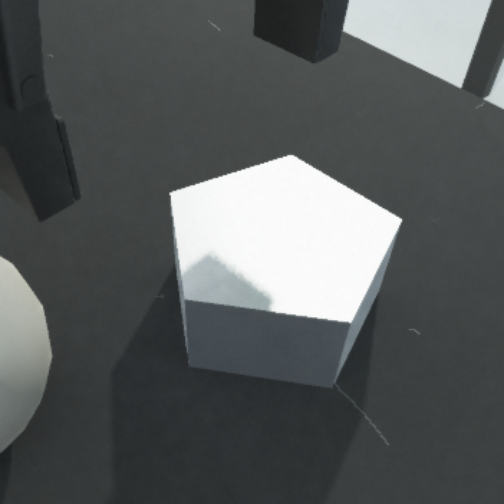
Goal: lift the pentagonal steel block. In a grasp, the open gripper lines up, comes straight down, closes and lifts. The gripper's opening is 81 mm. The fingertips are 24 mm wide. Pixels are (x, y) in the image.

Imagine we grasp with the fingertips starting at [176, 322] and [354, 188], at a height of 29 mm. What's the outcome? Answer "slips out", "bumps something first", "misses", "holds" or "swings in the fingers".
holds
